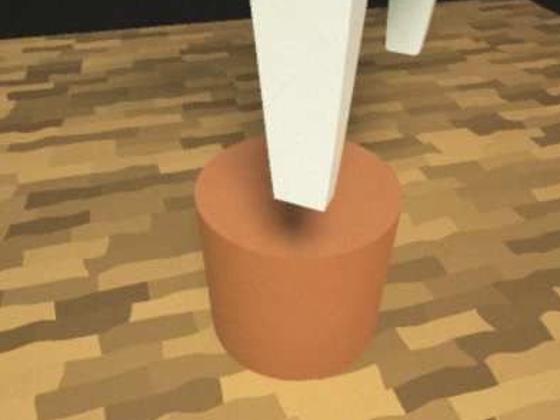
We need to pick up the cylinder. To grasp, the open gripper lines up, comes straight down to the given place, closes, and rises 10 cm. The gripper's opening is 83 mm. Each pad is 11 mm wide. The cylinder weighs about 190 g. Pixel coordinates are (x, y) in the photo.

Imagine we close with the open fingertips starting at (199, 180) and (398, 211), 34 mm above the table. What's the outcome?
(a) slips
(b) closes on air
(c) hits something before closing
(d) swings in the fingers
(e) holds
a
